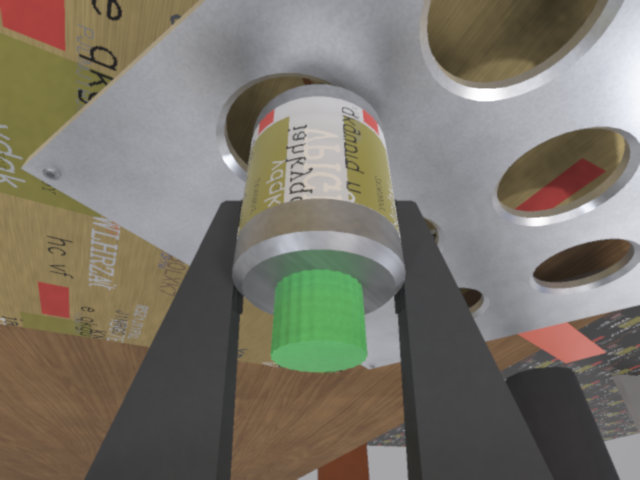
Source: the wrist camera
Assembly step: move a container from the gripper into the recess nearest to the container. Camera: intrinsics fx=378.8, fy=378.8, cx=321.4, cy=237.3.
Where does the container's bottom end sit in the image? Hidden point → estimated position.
[318, 137]
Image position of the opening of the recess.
[292, 144]
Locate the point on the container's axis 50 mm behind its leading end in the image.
[319, 331]
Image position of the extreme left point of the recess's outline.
[224, 142]
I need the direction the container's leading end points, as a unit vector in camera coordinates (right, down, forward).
[-0.01, -0.81, 0.59]
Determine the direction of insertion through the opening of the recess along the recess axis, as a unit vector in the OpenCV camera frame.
[-0.02, -0.78, 0.62]
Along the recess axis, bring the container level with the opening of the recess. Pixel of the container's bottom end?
[318, 133]
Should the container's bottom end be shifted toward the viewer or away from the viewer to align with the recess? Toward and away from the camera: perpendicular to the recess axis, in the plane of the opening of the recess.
Away
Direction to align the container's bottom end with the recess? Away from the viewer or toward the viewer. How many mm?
Away, 3.6 mm
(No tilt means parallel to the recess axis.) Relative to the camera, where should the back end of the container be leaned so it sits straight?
Toward the camera
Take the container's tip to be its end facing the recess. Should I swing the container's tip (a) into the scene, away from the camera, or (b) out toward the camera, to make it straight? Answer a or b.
a
